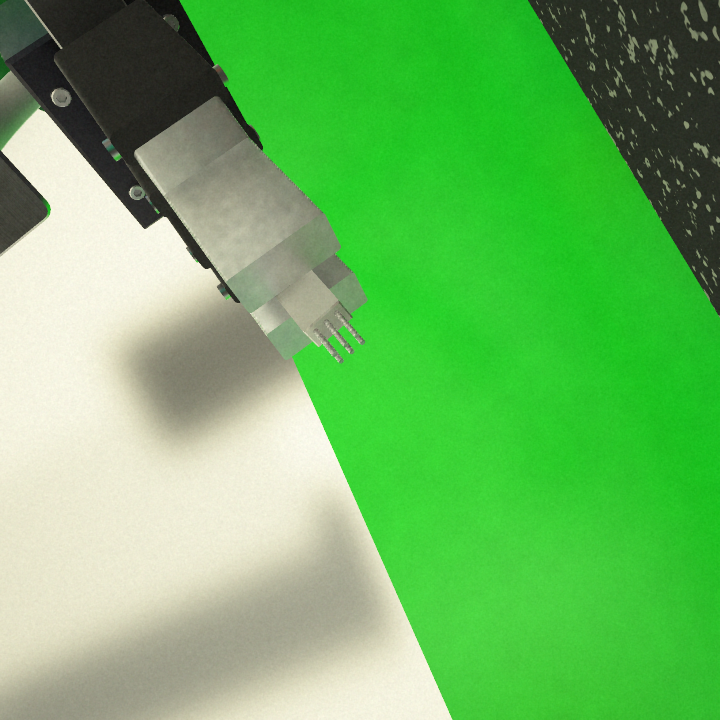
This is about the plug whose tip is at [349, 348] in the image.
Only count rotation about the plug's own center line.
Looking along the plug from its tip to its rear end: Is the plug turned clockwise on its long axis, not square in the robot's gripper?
No
